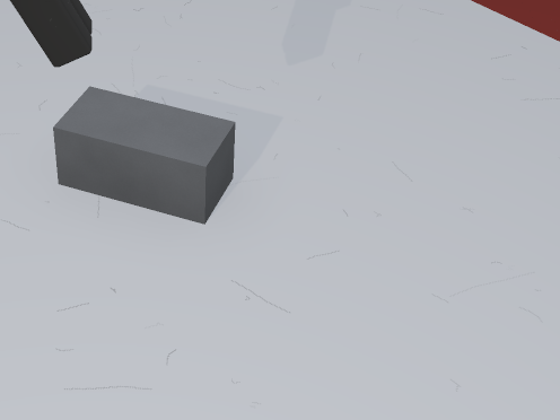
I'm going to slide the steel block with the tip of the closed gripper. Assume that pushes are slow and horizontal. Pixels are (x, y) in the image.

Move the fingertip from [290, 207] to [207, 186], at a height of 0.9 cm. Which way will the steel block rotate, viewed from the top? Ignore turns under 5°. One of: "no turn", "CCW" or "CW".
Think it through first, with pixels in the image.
In the image, it goes mostly left.
The center of mass is at [145, 153]. Projected to the push's height, it's at [146, 167].
The push's line passes through the center of mass.
Pushing left, through the center of mass, slides it with almost no turn.
Answer: no turn
